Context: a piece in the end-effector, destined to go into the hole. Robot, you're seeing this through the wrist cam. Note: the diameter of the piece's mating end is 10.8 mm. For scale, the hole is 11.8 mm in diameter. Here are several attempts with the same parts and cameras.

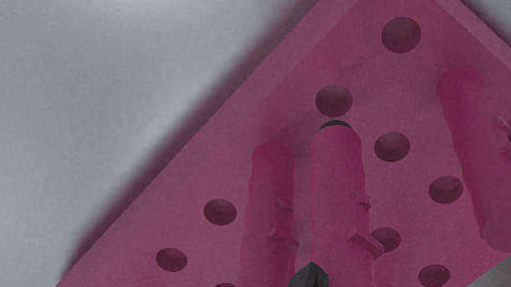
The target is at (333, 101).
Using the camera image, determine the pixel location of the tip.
(335, 135)
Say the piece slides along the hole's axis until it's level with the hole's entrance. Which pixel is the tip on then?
(333, 101)

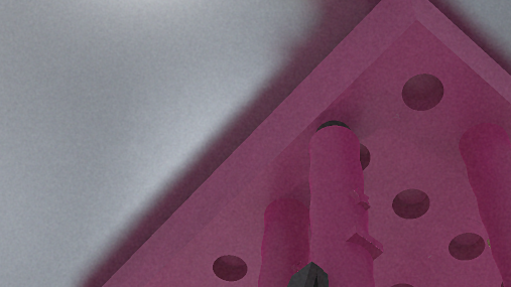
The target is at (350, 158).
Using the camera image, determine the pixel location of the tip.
(333, 135)
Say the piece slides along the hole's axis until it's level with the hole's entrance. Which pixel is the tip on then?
(333, 132)
